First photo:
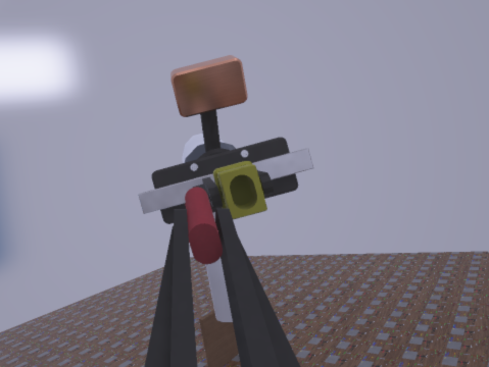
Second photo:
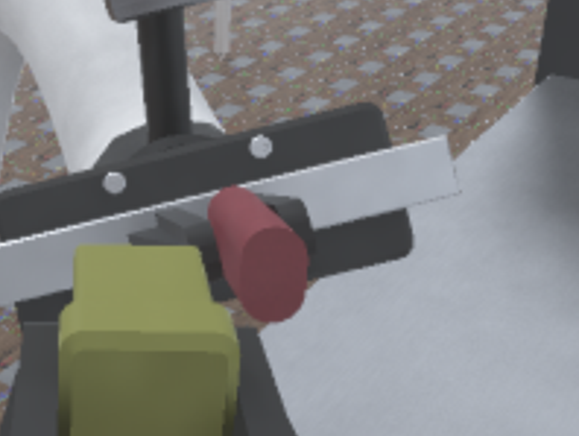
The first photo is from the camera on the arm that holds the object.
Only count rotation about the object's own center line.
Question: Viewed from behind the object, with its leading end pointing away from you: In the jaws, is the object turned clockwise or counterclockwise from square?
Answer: Counterclockwise

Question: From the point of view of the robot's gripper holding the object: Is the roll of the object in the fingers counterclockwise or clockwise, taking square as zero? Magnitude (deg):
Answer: Counterclockwise, 15 degrees

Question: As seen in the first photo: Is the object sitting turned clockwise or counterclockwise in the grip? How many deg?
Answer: Counterclockwise, 15 degrees

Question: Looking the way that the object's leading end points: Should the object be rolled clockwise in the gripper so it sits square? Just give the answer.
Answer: Yes
